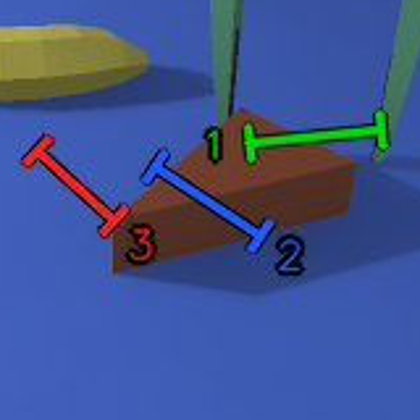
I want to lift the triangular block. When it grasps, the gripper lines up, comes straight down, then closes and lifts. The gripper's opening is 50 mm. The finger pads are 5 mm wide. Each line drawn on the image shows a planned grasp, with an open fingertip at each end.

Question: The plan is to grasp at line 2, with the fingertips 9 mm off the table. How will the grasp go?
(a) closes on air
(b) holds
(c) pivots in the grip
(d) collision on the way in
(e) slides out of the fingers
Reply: b
